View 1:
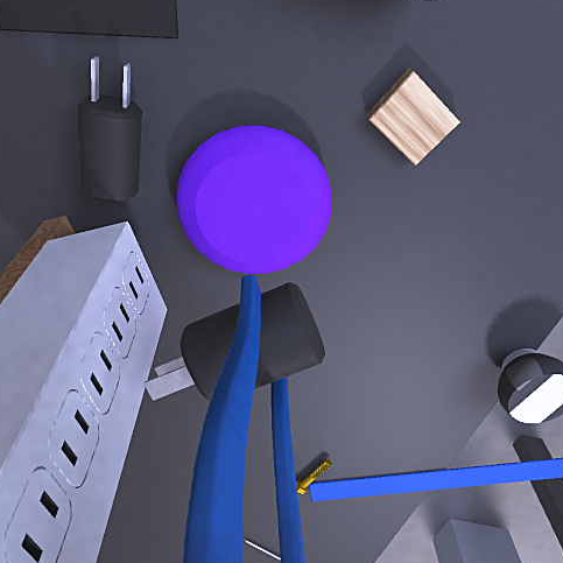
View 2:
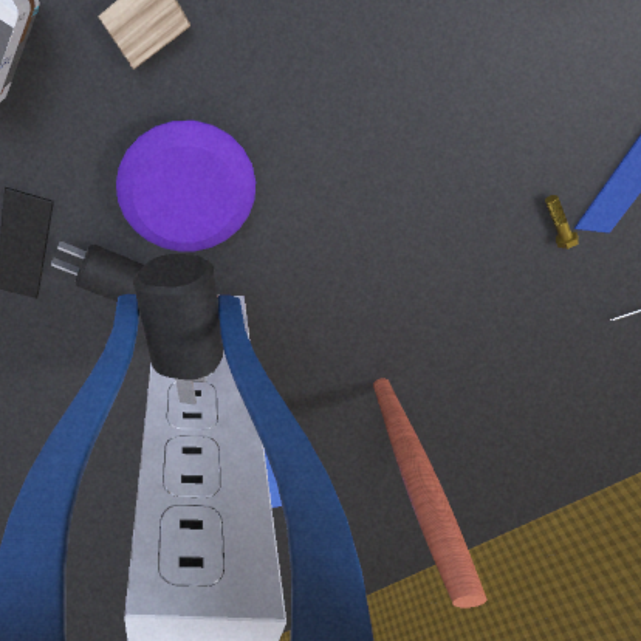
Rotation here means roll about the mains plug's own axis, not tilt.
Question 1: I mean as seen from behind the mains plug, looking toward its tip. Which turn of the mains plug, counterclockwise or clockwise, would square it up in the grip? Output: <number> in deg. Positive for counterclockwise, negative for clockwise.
+20.9
